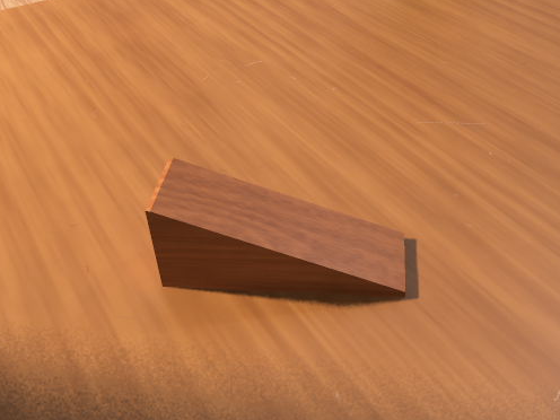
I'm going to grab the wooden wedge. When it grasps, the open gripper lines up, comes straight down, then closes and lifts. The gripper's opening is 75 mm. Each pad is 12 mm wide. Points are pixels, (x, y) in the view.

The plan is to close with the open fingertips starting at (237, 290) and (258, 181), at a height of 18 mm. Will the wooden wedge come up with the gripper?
Yes.
